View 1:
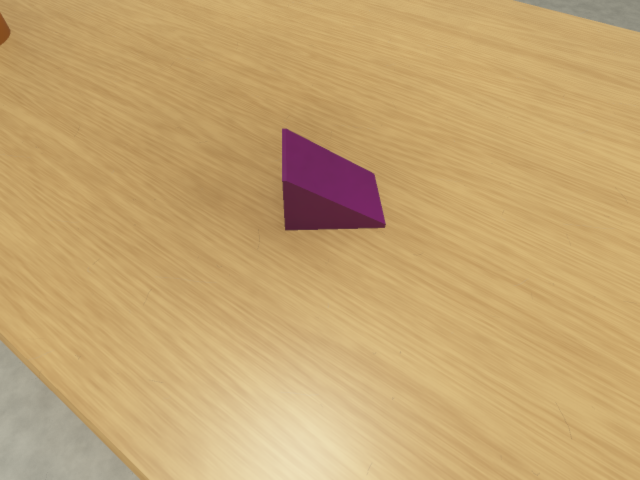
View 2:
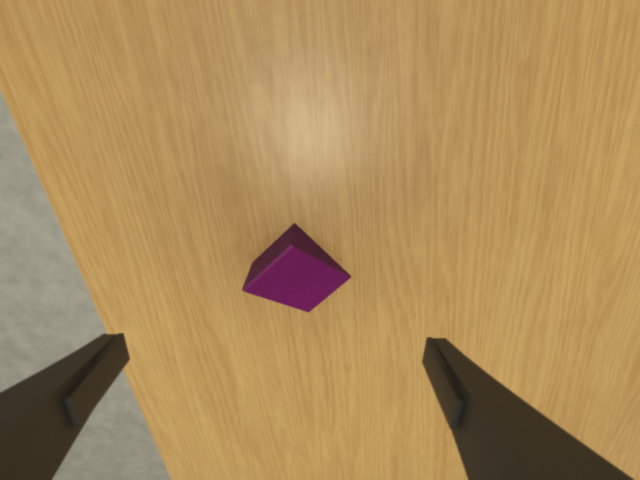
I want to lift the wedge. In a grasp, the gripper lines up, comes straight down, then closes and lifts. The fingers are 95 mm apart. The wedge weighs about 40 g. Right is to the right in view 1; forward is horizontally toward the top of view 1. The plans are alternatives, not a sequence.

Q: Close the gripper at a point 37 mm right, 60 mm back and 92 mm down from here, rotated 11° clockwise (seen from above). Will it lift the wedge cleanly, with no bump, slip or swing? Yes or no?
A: No

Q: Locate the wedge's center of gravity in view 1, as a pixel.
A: [319, 186]

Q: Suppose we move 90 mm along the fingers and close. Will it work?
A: No.
